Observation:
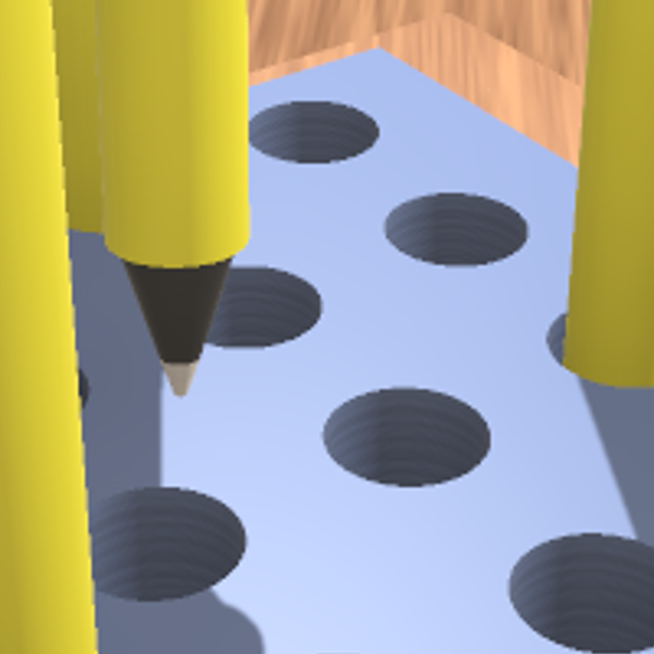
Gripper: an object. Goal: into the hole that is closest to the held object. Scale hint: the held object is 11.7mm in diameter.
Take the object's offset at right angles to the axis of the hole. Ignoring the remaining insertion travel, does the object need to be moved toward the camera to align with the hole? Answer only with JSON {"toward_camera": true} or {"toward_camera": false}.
{"toward_camera": true}

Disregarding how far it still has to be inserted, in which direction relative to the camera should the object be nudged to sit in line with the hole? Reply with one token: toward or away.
toward

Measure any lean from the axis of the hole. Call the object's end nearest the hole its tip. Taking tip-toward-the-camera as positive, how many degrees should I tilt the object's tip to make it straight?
-7 degrees

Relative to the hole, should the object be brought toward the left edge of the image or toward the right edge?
It should be brought toward the left edge.
